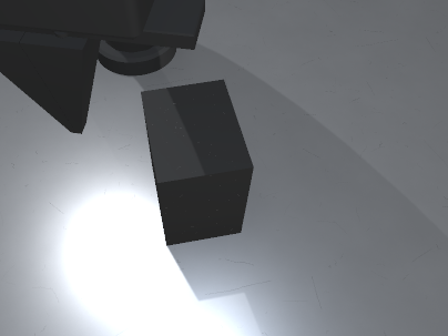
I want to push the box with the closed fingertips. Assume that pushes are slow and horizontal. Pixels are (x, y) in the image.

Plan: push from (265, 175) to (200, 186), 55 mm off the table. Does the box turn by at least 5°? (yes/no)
yes
